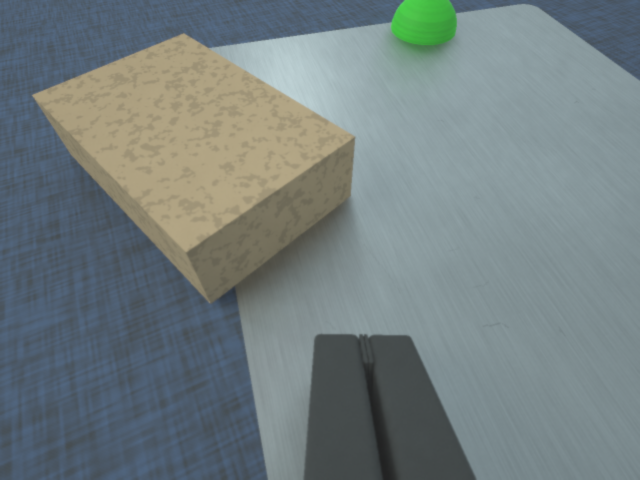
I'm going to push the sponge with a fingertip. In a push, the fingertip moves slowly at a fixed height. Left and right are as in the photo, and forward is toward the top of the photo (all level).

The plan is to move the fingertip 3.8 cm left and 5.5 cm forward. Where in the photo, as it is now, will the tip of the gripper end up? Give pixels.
(247, 220)

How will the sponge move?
It slides along with almost no turn.

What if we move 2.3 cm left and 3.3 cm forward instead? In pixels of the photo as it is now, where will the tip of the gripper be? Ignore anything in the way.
(285, 272)

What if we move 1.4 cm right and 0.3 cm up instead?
(414, 370)

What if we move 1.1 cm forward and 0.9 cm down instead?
(357, 348)
